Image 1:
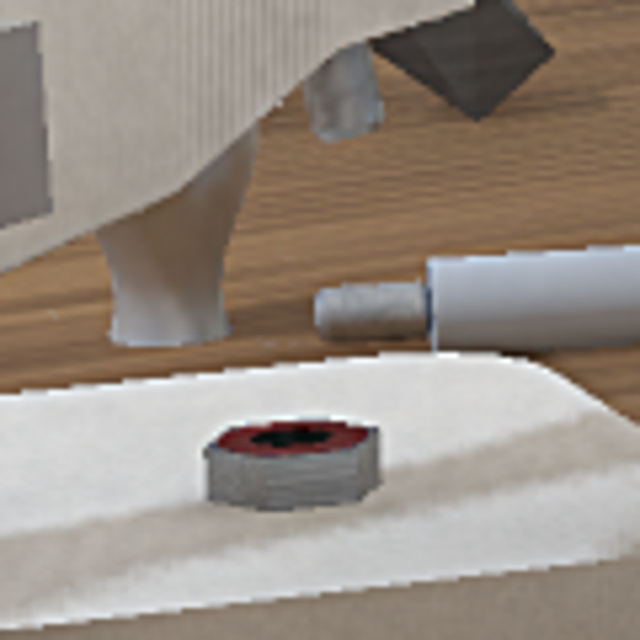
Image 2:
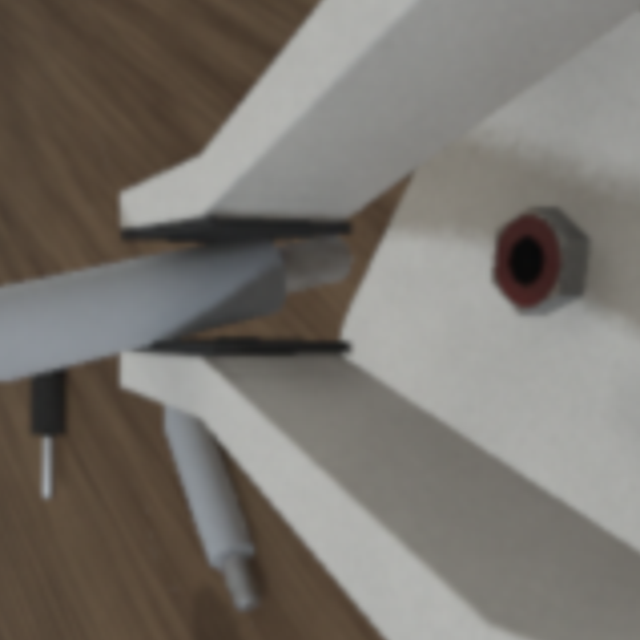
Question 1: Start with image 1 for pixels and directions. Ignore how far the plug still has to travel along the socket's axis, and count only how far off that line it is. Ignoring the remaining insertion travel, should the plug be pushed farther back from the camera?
No.

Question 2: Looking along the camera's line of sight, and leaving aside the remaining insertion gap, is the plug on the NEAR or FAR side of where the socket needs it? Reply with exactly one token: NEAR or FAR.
FAR

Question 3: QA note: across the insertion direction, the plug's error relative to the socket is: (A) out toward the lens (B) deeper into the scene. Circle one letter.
B

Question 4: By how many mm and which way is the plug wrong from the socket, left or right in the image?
5.6 mm right

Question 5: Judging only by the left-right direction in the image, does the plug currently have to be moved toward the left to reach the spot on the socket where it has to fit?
Yes

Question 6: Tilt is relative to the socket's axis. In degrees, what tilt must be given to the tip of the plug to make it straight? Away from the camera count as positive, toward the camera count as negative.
+7°

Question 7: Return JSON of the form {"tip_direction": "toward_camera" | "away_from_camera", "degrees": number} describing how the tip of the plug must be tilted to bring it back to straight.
{"tip_direction": "away_from_camera", "degrees": 7}

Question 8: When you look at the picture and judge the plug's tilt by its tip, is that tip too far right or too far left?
The tip is too far right.
